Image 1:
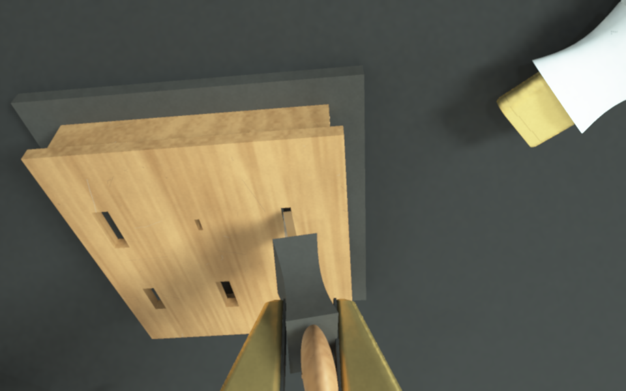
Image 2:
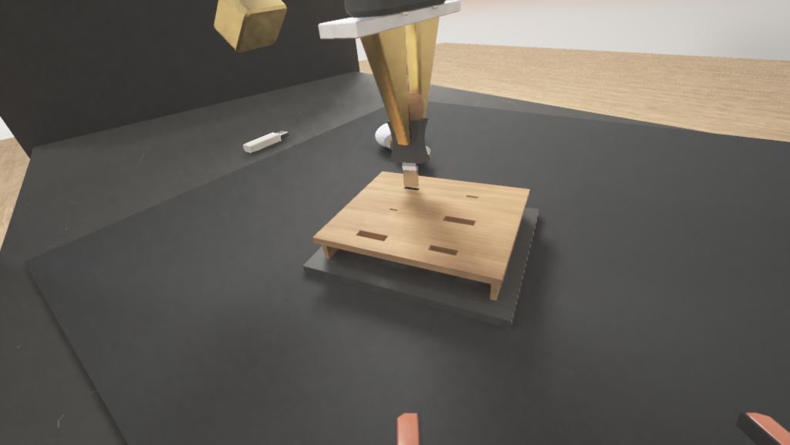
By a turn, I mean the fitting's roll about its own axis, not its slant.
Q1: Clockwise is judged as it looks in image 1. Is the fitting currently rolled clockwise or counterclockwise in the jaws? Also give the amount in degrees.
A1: counterclockwise, 0.4°
